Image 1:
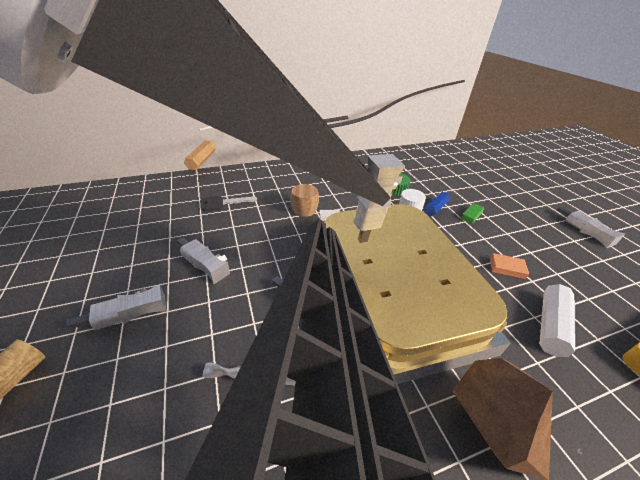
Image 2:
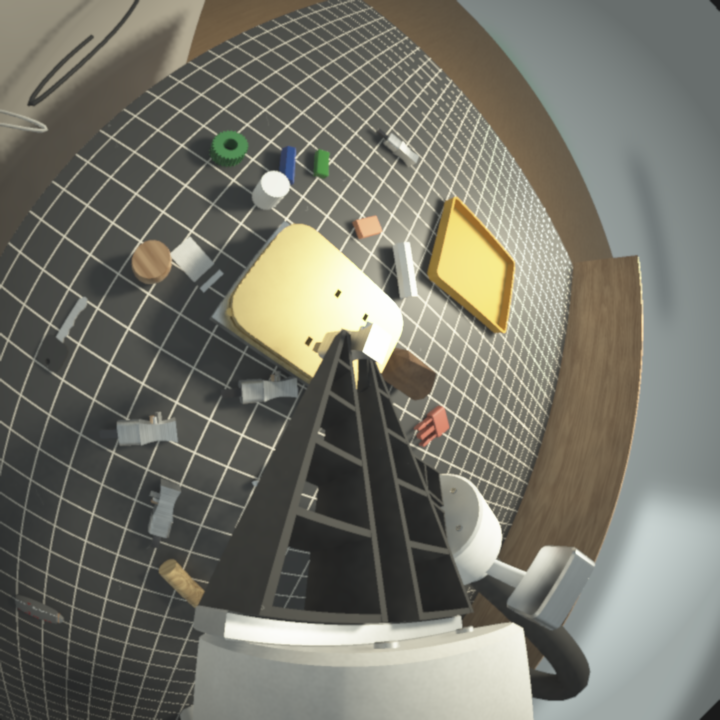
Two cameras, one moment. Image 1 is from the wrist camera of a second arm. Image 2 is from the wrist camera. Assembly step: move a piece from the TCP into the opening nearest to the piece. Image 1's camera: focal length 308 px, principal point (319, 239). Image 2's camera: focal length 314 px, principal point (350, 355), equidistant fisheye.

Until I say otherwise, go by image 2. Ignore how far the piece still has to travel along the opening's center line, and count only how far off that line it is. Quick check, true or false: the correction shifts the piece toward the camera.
False
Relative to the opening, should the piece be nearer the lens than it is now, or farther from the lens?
Farther
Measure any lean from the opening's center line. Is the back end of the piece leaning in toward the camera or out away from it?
away
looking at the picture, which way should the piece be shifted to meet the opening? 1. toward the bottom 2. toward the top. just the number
2
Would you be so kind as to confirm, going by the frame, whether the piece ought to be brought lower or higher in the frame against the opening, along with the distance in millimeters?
Higher, 4.1 mm
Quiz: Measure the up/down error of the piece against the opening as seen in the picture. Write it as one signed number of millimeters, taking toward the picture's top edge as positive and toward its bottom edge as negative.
-4.1 mm
